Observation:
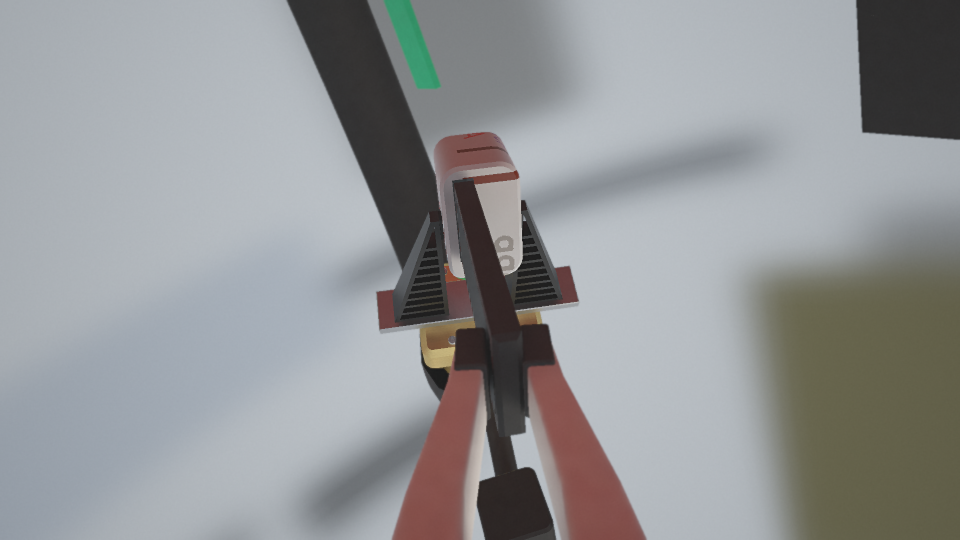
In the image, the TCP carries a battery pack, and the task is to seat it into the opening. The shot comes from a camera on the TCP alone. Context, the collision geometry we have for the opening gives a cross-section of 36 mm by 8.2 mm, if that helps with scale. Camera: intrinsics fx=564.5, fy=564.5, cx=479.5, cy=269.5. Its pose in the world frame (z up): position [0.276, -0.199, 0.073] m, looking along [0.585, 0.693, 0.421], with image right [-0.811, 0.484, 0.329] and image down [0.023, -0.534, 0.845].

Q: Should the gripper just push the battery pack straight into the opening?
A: Yes. It's lined up and straight, so slide it straight in.
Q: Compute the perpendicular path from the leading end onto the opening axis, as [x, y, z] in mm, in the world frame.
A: [0.0, 0.0, 0.0]
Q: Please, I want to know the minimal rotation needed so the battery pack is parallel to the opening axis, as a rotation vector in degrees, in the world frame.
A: [0, 0, 0]
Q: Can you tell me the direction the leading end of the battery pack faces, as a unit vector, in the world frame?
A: [0.59, 0.80, -0.13]
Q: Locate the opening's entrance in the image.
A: x=466, y=221
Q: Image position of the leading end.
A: x=466, y=221
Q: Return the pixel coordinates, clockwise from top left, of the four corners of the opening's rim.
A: x=452, y=180, x=473, y=177, x=480, y=259, x=460, y=262
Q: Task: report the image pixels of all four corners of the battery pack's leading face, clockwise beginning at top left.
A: x=457, y=184, x=469, y=183, x=475, y=256, x=464, y=257
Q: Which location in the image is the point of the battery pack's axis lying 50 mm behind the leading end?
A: x=485, y=292
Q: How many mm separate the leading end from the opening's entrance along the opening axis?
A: 0.2 mm
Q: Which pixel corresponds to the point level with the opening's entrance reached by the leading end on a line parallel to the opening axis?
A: x=466, y=221
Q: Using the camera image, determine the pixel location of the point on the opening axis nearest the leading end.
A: x=466, y=221
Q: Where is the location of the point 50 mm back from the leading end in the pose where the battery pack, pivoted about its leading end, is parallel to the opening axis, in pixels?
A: x=485, y=292
